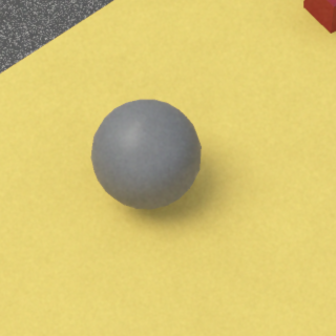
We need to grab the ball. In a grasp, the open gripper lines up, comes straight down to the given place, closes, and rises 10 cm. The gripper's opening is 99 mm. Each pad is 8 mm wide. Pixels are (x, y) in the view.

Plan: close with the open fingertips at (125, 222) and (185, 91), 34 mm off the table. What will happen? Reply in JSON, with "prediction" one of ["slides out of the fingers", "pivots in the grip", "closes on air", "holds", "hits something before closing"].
{"prediction": "holds"}
